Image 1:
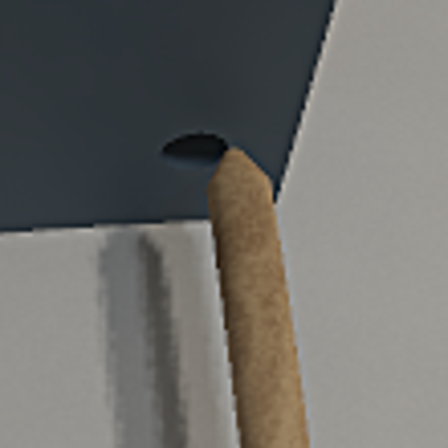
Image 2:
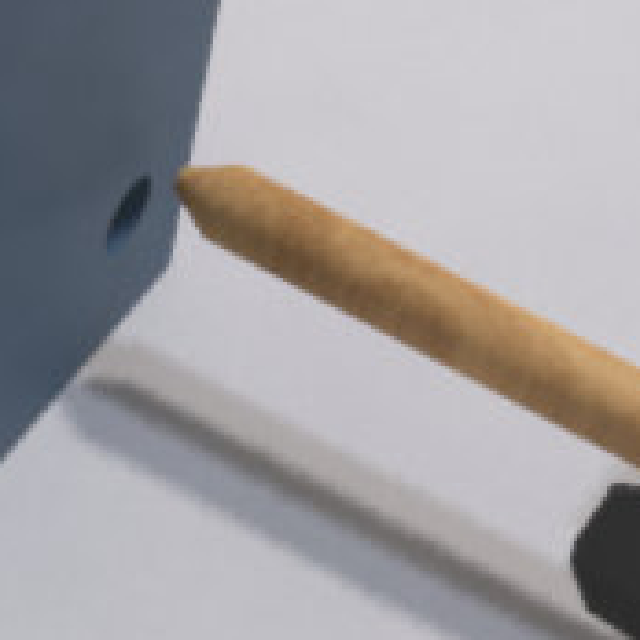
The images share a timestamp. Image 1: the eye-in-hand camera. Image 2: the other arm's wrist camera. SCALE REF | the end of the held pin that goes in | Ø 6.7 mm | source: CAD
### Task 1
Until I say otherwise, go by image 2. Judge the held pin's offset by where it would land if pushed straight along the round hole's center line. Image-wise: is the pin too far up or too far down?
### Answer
Too far up

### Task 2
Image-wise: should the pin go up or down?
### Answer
Down

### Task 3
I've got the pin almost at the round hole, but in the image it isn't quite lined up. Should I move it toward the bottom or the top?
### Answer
bottom
